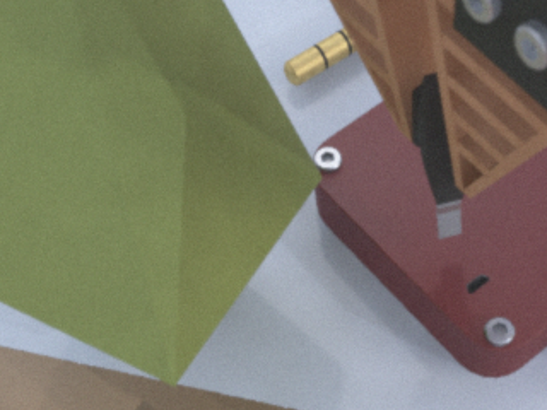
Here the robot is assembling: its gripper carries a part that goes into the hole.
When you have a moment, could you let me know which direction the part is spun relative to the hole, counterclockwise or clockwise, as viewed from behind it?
Clockwise

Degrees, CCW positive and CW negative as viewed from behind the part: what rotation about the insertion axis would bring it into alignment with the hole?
27°

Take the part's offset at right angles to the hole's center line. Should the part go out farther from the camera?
No

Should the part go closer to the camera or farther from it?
Closer

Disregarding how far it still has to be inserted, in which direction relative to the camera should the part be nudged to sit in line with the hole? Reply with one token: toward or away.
toward

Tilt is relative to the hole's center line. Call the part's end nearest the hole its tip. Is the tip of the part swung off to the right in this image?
Yes.

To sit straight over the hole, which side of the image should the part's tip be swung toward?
Left

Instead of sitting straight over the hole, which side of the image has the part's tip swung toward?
Right

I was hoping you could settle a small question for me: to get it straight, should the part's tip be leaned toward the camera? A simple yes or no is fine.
No

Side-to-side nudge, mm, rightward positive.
7.4 mm

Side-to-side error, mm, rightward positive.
-7.4 mm
